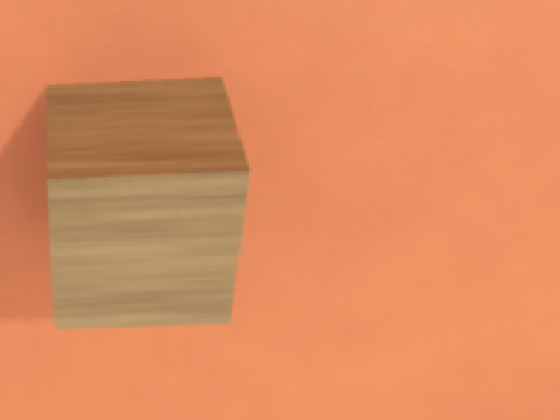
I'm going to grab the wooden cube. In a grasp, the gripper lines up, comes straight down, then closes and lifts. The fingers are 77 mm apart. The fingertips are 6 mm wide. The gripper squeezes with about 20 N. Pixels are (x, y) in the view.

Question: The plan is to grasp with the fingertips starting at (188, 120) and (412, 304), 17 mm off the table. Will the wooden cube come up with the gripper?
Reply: No.
